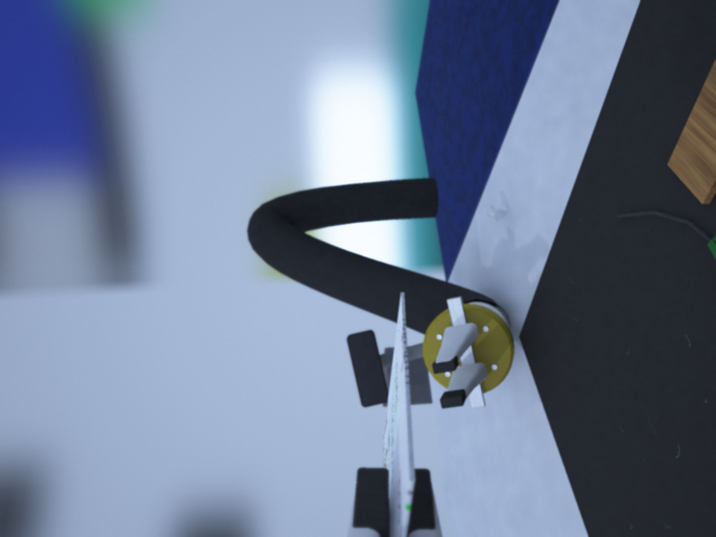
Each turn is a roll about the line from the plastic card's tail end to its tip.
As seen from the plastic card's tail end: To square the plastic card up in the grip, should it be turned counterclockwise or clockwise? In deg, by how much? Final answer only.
6 degrees counterclockwise

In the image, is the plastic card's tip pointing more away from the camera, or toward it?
away

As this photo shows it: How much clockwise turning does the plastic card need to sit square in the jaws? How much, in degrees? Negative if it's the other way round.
-6
